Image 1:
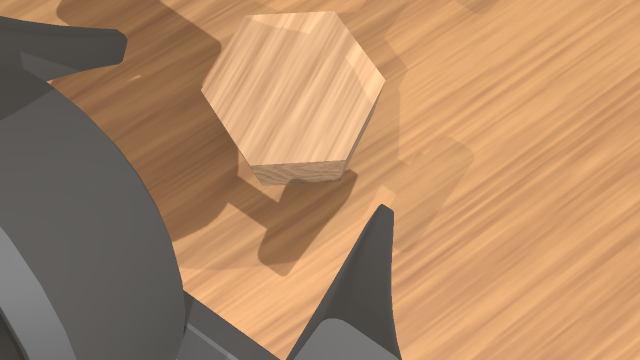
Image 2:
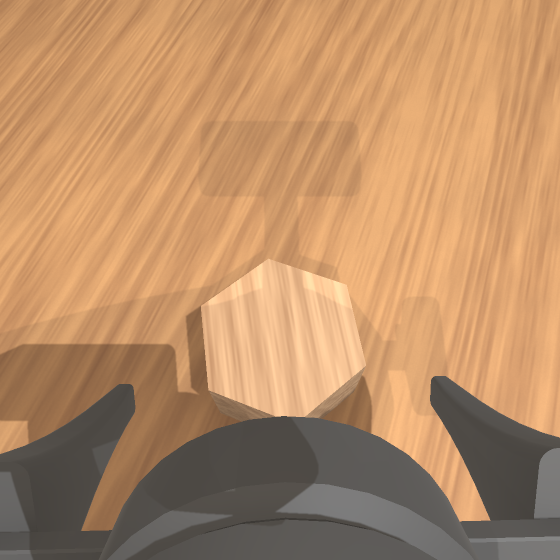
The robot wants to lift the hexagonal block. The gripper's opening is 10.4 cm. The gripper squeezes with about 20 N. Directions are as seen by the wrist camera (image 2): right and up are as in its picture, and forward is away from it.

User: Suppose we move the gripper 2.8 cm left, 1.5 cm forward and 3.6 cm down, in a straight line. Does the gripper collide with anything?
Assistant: No
